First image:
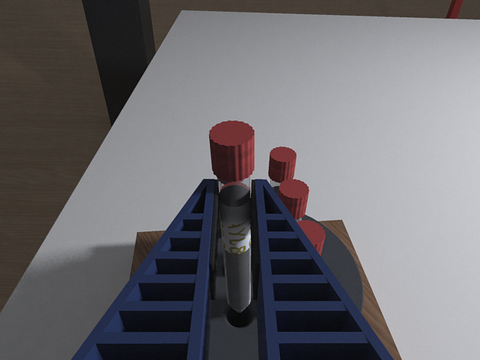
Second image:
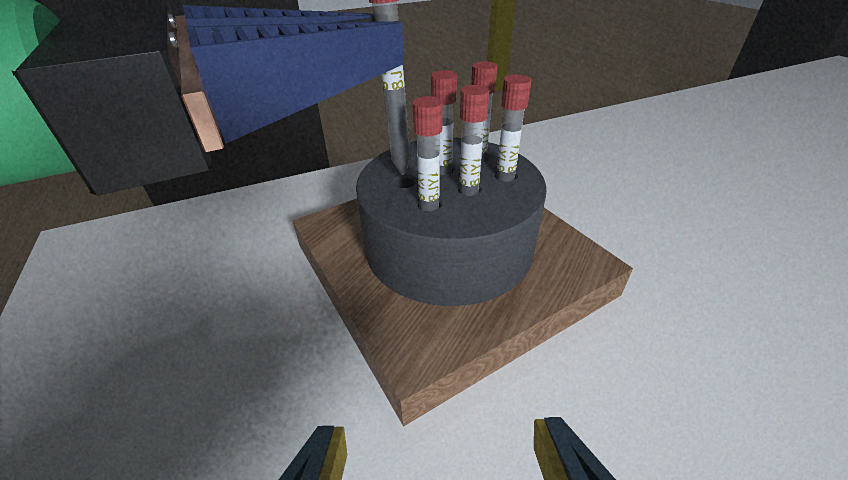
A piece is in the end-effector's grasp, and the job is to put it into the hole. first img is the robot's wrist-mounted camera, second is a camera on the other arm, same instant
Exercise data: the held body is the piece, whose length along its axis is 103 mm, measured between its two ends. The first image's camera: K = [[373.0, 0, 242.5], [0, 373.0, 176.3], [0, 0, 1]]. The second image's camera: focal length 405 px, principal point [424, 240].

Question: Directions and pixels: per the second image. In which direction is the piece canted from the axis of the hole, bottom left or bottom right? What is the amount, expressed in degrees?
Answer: right, 2 degrees
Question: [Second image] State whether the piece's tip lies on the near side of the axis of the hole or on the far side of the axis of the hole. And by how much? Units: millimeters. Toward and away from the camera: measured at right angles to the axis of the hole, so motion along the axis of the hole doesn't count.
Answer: near side, 0.4 mm
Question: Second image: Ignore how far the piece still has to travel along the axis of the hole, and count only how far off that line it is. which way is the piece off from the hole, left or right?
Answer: left
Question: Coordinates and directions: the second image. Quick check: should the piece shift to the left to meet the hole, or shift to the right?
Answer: It should shift to the right.
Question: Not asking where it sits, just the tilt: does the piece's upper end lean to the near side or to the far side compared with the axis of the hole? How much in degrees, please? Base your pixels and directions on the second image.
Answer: far side, 1 degree
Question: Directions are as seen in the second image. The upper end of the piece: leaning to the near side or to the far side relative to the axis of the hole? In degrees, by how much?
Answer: far side, 1 degree
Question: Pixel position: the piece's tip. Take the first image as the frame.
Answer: [239, 310]
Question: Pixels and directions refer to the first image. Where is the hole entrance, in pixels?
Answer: [239, 314]
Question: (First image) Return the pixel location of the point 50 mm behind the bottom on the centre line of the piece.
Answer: [236, 243]
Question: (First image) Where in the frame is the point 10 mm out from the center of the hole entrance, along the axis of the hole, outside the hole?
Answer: [239, 302]
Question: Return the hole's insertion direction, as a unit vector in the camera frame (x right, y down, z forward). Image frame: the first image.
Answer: [-0.02, 0.78, 0.63]
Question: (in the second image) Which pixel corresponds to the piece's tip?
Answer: [403, 173]
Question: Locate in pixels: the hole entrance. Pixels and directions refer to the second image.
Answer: [404, 181]
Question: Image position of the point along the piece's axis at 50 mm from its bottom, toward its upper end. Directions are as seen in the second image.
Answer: [393, 87]
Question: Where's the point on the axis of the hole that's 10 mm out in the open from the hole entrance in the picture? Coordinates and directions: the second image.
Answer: [404, 166]
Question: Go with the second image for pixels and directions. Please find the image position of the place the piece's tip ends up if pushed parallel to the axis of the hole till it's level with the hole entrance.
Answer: [403, 181]
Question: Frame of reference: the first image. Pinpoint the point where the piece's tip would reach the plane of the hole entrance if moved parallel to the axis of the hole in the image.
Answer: [239, 316]
